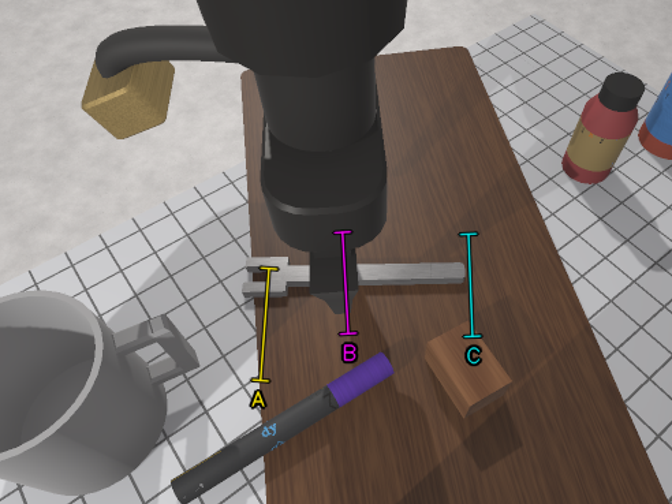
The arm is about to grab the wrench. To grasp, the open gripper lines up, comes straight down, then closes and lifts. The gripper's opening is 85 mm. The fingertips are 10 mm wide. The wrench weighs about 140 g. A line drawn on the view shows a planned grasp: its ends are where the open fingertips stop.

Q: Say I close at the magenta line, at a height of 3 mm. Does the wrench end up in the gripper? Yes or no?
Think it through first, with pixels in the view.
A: Open fingertips: (342, 232) and (348, 333)
Way in: clear.
The fingers overlap it by 5 mm from their tips.
Width at the pads: 13 mm
Once gripped, the pads press on it head-on.
Weight: about 140 g
Center of mass: (345, 275), 1 mm horizontally from the middle of where it's gripped
The pads can hold that.
Answer: Yes
